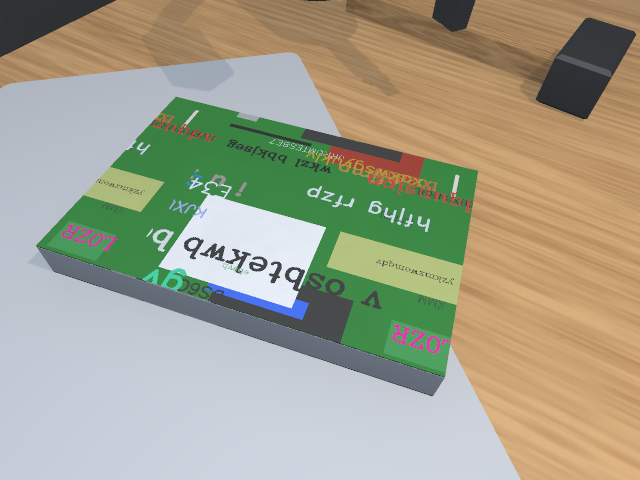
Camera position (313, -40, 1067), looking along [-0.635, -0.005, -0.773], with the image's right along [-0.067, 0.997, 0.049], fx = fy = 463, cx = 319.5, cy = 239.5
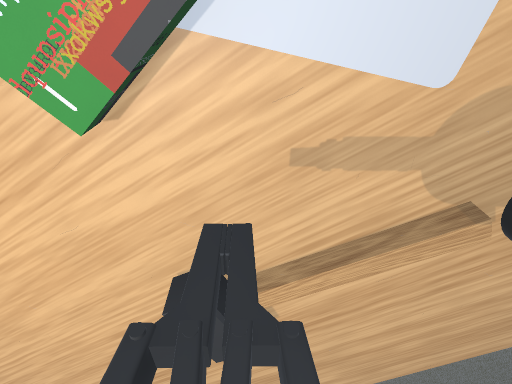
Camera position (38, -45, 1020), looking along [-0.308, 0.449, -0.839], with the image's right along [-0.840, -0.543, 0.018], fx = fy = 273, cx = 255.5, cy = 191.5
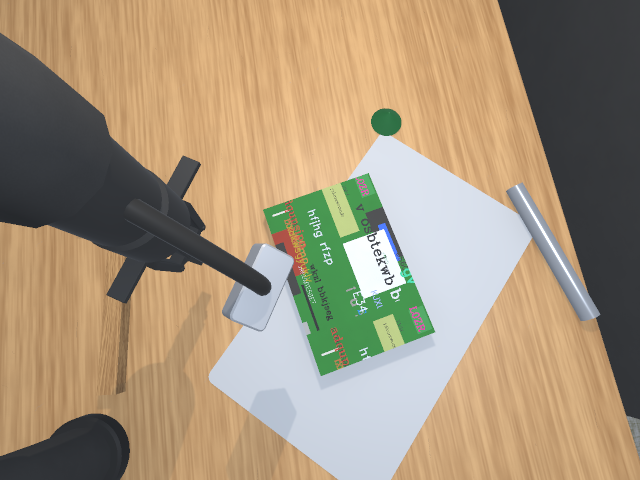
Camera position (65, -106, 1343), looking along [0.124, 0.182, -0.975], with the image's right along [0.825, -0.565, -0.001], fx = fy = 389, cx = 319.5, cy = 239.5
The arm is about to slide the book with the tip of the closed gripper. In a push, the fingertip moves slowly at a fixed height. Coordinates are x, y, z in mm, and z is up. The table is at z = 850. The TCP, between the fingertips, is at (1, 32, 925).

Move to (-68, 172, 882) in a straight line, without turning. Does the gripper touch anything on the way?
Yes.
